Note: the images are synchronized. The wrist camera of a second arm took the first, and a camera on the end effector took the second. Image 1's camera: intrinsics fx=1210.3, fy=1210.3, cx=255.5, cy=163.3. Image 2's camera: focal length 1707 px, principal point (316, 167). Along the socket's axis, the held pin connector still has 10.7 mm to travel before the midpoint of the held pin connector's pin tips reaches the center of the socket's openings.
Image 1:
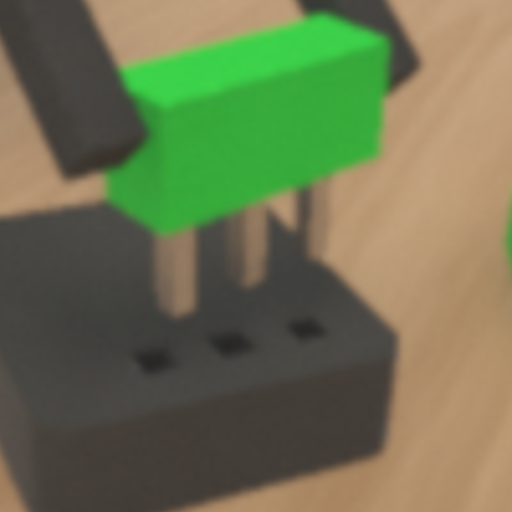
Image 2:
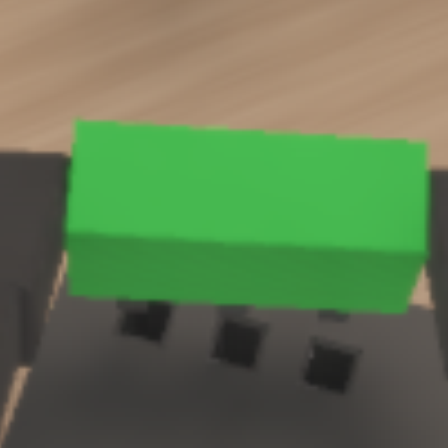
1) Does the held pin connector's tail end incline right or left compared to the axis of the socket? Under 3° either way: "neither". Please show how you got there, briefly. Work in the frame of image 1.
Lower end at (246, 278)
30 mm back along its center line: (249, 77)
If it were straight, that would be at (259, 76)
The difference has a component of 9.3 px left
At about 7.77 px/mm, that's 9.3 / 7.77 = 1.2 mm
Its tail end leans asin(1.2 / 30) = 2° that way, so its lower end points right
=> neither
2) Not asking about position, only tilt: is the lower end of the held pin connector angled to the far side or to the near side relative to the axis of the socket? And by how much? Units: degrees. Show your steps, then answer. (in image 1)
Lower end at (246, 278)
30 mm back along its center line: (249, 77)
If it were straight, that would be at (259, 76)
The difference has a component of 1.8 px to the near side
At about 2.72 px/mm, that's 1.8 / 2.72 = 0.7 mm
Its tail end leans asin(0.7 / 30) = 1° that way, so its lower end points to the far side
=> far side, 1°
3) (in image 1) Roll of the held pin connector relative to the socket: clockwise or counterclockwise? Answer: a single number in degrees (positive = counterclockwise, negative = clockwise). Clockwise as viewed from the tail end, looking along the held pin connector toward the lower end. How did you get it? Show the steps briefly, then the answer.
Across its lower end, its midline runs from (165, 311) to (319, 247)
Matched to the socket, that would run from (153, 299) to (332, 257)
So it's rolled about 14° counterclockwise
=> 14
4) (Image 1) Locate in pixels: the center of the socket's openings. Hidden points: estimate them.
(233, 341)
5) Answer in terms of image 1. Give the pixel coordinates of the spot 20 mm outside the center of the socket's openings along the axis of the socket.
(241, 216)
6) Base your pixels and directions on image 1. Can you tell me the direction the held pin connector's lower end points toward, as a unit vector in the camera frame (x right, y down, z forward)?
[-0.02, 0.90, 0.43]
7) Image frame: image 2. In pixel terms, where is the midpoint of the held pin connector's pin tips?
(233, 302)
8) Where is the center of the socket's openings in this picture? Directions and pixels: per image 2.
(237, 341)
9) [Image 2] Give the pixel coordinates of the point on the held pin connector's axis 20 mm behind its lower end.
(243, 235)
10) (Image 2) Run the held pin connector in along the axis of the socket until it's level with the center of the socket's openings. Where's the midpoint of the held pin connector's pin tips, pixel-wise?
(232, 333)
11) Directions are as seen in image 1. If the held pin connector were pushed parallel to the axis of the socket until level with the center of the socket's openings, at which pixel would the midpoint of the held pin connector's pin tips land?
(241, 342)
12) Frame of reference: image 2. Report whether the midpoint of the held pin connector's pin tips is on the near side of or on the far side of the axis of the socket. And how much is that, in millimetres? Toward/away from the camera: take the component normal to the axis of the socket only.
far side, 1.0 mm
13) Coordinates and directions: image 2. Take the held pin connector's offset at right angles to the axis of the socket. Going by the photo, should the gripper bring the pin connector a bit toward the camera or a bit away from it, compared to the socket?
A bit toward the camera, 1.0 mm.
